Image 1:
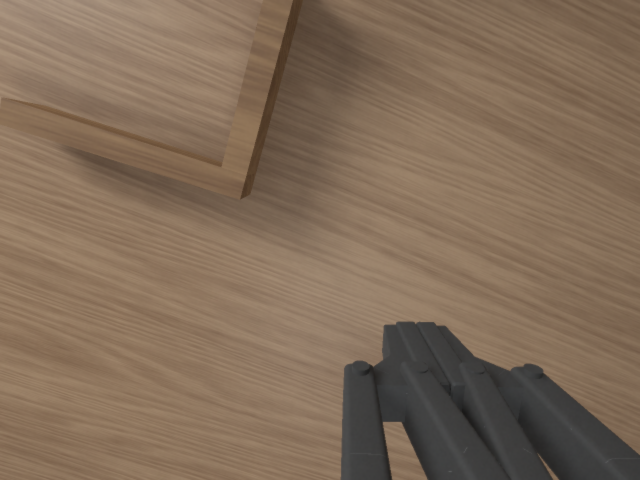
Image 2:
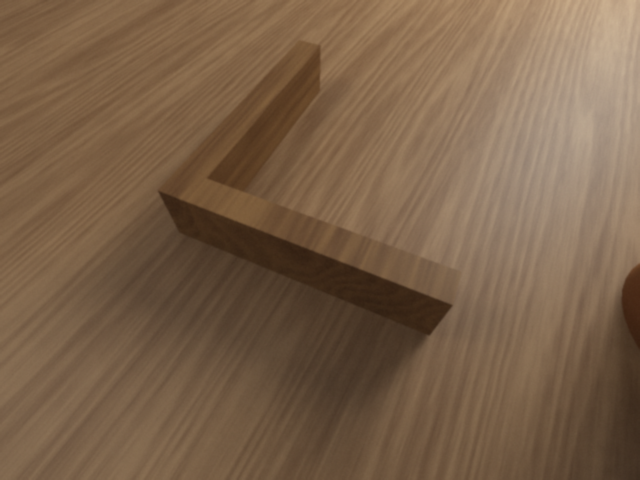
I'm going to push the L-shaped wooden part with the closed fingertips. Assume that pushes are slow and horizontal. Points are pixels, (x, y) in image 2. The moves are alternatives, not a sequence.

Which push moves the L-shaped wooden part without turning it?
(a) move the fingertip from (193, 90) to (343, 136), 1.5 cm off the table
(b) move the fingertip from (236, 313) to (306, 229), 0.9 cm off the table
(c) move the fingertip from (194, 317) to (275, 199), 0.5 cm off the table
(c)

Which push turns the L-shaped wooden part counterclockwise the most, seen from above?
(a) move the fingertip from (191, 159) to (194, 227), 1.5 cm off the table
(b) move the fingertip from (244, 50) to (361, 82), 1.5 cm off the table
(a)
